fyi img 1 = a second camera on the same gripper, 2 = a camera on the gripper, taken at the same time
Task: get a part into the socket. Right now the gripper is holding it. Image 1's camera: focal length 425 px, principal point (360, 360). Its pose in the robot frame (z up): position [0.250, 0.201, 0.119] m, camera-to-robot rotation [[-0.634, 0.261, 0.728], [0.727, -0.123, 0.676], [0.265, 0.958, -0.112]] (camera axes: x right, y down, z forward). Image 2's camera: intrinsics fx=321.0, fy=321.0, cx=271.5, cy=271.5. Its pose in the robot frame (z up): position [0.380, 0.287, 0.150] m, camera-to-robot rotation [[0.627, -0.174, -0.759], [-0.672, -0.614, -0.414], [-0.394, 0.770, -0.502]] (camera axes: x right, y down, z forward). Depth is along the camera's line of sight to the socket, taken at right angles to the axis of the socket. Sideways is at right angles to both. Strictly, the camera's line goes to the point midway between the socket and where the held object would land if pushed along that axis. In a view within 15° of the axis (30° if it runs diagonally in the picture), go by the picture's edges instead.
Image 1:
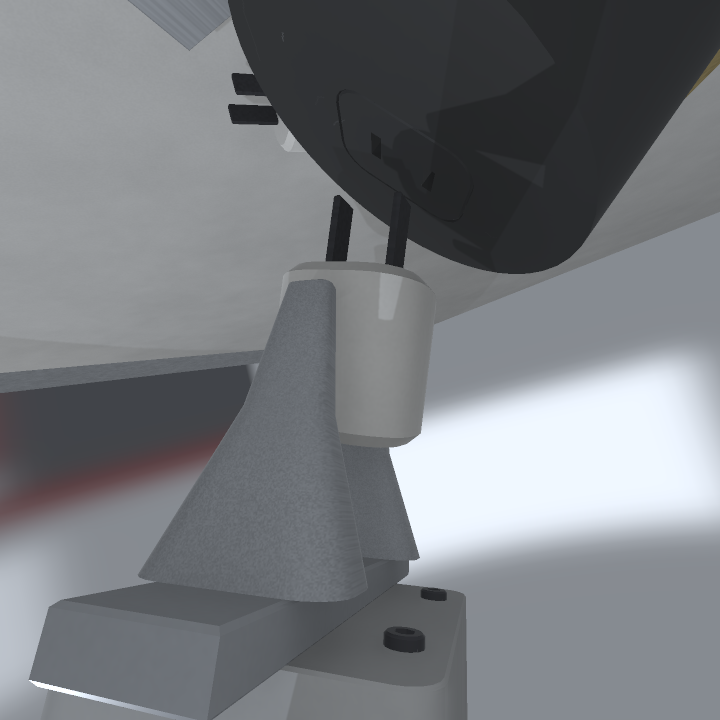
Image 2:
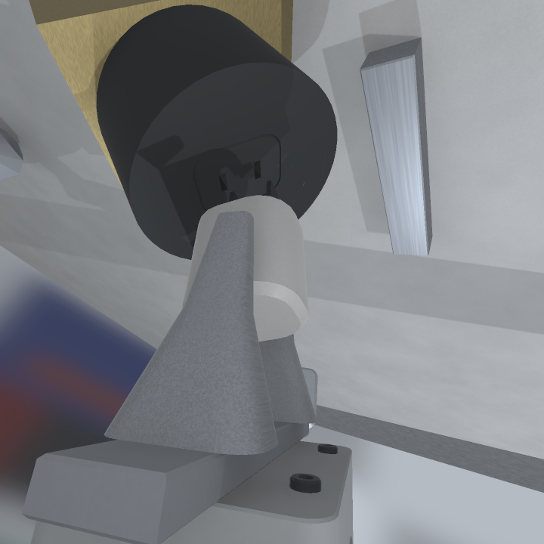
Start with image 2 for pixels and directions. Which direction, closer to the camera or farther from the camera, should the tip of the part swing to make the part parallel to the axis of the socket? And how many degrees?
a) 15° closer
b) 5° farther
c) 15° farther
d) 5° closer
a
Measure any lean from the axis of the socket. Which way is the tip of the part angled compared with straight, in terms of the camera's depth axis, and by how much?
Away from the camera, 15°
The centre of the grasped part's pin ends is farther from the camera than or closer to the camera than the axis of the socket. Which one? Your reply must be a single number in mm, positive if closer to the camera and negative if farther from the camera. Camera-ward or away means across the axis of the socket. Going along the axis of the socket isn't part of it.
-0.1
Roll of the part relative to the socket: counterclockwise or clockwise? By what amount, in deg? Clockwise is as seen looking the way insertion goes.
19° counterclockwise
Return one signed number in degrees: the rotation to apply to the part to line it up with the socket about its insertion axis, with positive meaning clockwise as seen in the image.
19
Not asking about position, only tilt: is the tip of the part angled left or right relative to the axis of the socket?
right
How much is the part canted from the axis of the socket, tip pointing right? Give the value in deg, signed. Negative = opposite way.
25
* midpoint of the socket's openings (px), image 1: (401, 163)
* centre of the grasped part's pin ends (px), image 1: (372, 199)
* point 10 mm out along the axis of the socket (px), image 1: (372, 202)
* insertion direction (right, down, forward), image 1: [0.58, -0.81, 0.05]
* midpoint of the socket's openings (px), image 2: (240, 176)
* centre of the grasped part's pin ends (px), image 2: (254, 192)
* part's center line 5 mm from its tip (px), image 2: (253, 203)
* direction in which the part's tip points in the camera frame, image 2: [0.01, -0.81, 0.59]
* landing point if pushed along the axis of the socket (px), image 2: (241, 175)
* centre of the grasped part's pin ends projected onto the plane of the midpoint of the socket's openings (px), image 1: (400, 162)
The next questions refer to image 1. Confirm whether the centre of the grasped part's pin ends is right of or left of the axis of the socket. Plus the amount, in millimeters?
0.3 mm left
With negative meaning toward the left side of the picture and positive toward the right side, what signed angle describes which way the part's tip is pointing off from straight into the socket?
-28°
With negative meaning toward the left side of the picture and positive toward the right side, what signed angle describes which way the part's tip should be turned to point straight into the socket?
+28°
